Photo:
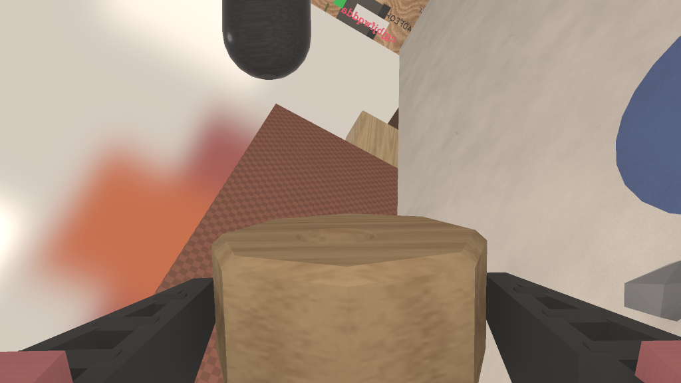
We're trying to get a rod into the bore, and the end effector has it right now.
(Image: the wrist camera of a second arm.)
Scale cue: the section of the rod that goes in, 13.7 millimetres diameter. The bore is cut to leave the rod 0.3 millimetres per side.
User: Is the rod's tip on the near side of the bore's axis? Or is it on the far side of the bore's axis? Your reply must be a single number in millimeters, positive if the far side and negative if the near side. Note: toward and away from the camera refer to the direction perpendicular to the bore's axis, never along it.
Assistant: -6
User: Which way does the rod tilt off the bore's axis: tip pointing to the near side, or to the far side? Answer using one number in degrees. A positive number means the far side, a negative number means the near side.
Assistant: -9
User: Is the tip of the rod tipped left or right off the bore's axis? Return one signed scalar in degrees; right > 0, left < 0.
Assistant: -1
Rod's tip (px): (268, 77)
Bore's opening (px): (336, 235)
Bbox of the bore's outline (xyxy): [295, 228, 376, 244]
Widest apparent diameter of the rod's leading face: 18 px
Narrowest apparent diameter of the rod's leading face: 6 px
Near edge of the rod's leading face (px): (267, 74)
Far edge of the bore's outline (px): (333, 228)
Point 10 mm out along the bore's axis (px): (334, 179)
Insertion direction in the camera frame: [0.02, 1.00, 0.10]
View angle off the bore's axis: 79°
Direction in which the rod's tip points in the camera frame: [0.02, 1.00, -0.05]
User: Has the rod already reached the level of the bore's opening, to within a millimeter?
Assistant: No
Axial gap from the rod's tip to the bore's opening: 27 mm
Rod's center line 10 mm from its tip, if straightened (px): (265, 10)
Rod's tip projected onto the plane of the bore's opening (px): (274, 245)
